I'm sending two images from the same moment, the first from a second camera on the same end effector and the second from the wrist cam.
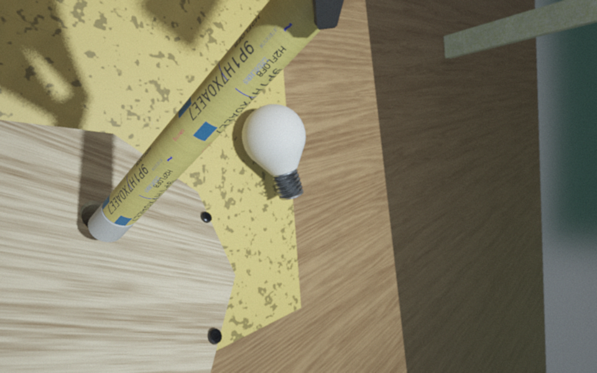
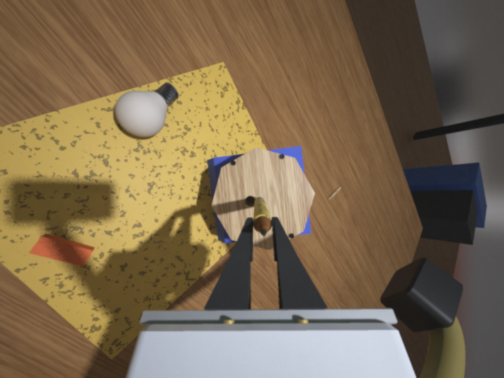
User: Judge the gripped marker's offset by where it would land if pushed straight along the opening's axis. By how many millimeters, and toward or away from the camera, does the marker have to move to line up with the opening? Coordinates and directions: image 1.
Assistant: 12.4 mm away from the camera.
